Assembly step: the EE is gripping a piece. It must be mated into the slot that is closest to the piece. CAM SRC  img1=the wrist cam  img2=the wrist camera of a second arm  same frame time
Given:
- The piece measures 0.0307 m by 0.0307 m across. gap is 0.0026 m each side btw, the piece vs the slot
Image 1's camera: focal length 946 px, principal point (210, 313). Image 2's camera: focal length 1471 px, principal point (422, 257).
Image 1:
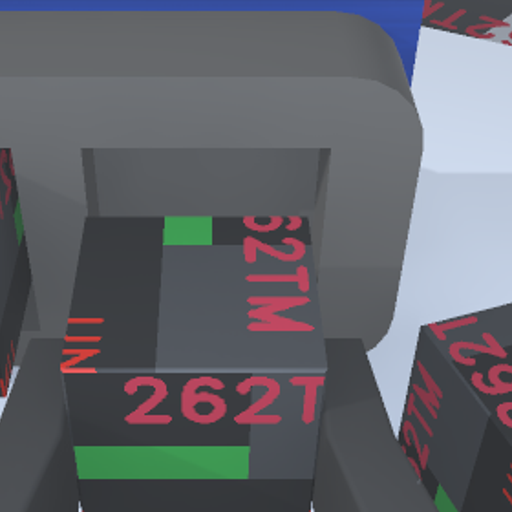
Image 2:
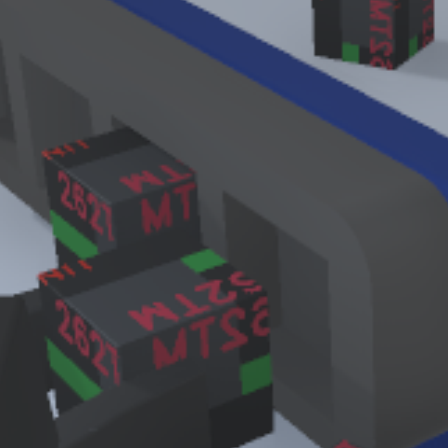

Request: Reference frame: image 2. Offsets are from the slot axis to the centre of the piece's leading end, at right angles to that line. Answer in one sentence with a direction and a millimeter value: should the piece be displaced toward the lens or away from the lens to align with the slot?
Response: It should be displaced 1.9 mm toward the lens.
